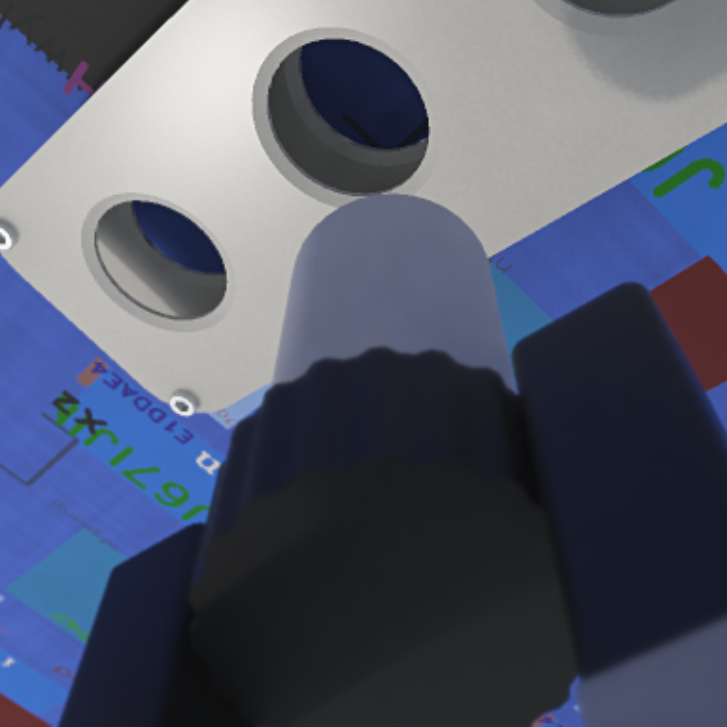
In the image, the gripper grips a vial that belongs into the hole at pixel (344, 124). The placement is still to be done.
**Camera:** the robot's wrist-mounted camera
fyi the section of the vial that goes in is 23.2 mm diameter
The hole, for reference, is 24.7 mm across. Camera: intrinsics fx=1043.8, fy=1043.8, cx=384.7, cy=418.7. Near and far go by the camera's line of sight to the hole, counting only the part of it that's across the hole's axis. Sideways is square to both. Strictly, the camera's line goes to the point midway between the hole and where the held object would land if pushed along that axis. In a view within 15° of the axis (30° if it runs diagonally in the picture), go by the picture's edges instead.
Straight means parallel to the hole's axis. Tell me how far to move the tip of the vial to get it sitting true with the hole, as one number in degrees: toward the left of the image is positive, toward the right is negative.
-9°

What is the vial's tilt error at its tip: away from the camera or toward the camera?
The tip is off by 18° away from the camera.

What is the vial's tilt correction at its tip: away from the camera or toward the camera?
The tip needs 18° toward the camera.

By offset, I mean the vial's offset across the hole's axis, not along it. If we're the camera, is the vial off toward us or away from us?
toward us

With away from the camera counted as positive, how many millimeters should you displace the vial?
8 mm

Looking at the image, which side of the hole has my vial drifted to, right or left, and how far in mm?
Right, 15 mm

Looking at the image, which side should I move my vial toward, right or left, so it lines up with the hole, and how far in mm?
Left, 15 mm
